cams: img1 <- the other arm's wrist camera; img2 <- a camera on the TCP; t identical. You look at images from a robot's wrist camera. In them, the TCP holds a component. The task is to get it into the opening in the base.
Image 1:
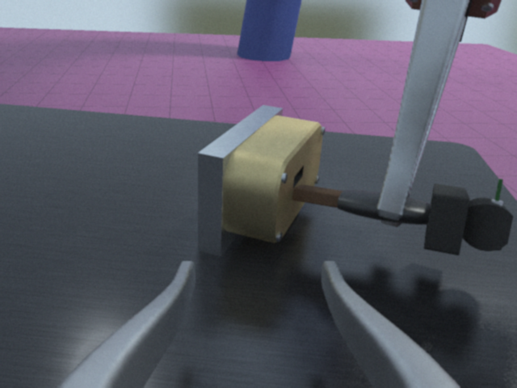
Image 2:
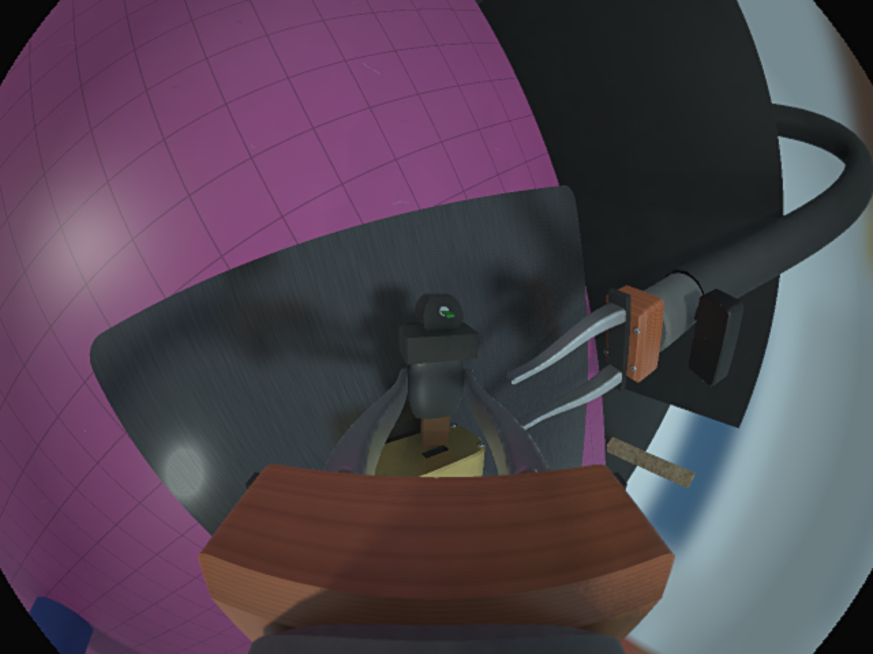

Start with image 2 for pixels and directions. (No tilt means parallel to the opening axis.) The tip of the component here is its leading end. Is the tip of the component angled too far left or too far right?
Too far left
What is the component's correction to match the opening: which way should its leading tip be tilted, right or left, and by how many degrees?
Right, 1.6 degrees
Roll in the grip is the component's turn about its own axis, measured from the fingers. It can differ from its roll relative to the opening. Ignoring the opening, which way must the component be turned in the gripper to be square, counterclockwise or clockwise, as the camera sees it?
It must be turned clockwise in the gripper.
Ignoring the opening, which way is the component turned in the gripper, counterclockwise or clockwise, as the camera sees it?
It's turned counterclockwise in the gripper.
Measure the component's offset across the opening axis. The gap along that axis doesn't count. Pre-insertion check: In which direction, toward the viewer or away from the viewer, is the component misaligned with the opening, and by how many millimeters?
Away from the viewer, 6.4 mm
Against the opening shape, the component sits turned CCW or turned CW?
CW
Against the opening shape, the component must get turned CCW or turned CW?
CCW
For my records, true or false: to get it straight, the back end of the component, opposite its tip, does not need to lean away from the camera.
False
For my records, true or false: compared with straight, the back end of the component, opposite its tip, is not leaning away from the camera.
True
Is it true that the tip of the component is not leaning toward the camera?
Yes
